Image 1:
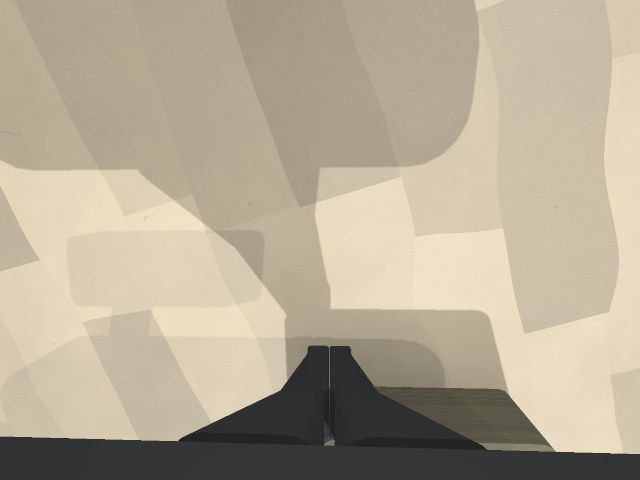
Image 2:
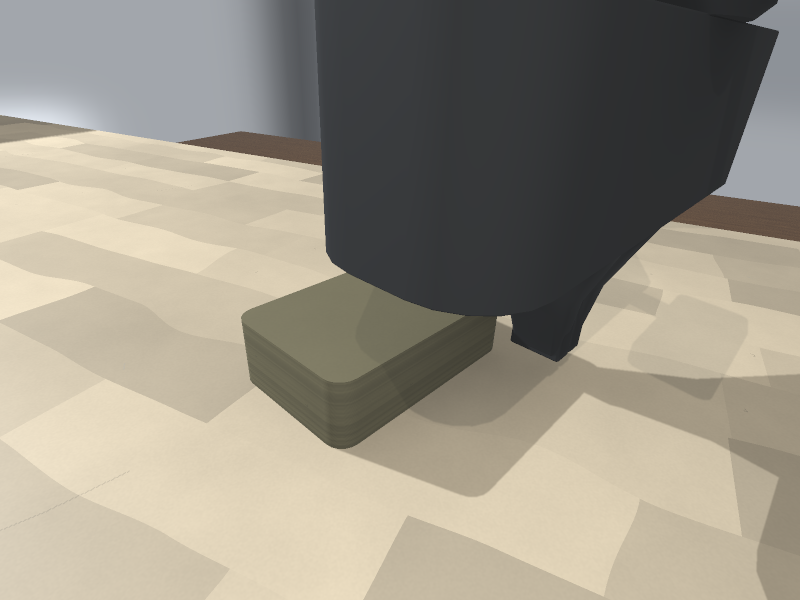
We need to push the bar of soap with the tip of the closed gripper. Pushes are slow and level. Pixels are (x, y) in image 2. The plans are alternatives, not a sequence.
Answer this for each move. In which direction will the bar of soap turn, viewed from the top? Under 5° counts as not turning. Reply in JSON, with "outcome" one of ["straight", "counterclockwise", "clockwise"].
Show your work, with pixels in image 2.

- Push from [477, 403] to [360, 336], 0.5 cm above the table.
Center of mass: [378, 331]
The line of the push goes through the center of mass.
That leaves almost no lever to turn it.
Answer: {"outcome": "straight"}

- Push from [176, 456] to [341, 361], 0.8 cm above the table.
Center of mass: [378, 331]
The line of the push goes through the center of mass.
That leaves almost no lever to turn it.
Answer: {"outcome": "straight"}

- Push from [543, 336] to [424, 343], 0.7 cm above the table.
Center of mass: [378, 331]
Looking along the push, its line passes 0.1 cm left of the center of mass.
The fingertip meets that side 39° from head-on, so it slides along it, and the force ends up right of the center of mass.
That turns it counterclockwise.
Answer: {"outcome": "counterclockwise"}
